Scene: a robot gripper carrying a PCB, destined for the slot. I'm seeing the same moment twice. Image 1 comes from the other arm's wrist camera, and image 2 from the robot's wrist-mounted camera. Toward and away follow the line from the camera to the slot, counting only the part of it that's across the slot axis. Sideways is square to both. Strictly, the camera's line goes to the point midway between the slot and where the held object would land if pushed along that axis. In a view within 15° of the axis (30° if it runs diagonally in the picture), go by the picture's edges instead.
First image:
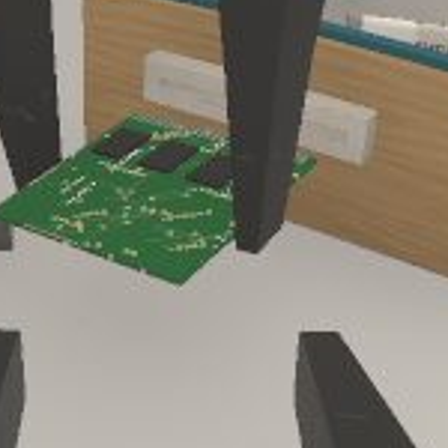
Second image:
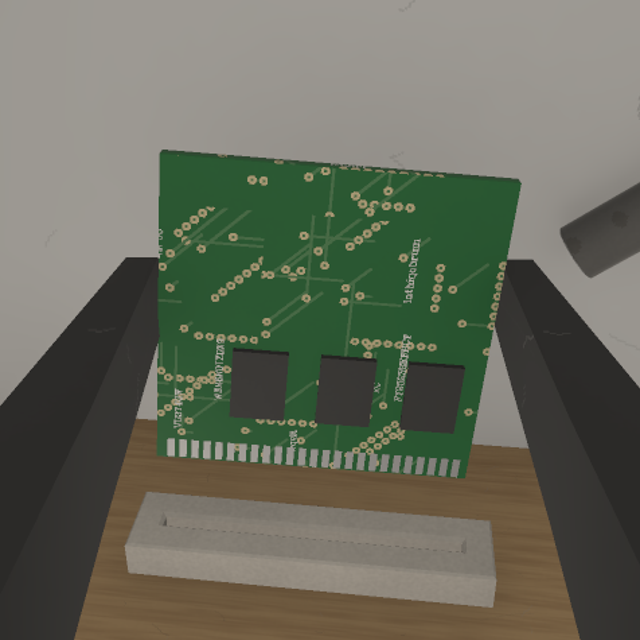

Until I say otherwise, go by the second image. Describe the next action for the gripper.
Swing the PCB's back end 5 degrees left and 3 degrees to the near side, pivoting on its leading end. Twist it 6 degrees clockwise, as seen from its back end. Shift the PCB 1.8 mm to the near side. Then slide it straight in.
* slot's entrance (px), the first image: (248, 109)
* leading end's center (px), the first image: (221, 136)
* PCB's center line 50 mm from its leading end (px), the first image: (89, 236)
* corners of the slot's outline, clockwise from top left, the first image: (160, 80), (343, 134), (342, 141), (160, 87)
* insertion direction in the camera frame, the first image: [0.54, -0.48, 0.69]
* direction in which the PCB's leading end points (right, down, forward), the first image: [0.60, -0.51, 0.62]
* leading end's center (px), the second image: (311, 464)
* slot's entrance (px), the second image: (310, 531)
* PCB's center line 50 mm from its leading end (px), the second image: (338, 192)
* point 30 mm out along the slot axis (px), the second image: (309, 395)
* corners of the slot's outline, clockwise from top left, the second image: (167, 514), (461, 540), (461, 549), (163, 523)
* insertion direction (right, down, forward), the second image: [0.00, 0.90, 0.44]
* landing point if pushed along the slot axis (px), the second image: (312, 523)
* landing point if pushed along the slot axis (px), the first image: (247, 115)
